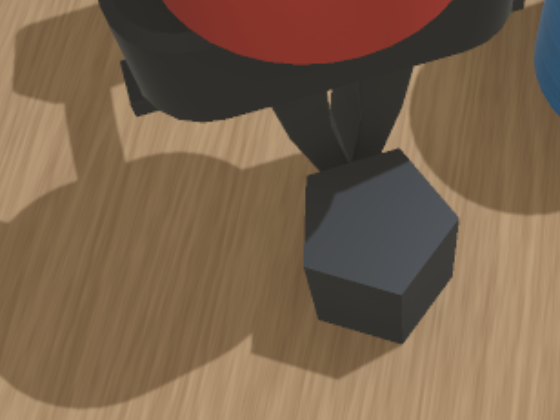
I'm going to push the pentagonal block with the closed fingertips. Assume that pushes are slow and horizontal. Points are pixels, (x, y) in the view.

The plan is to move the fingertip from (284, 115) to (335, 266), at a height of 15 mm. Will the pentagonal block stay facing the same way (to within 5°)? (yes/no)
no
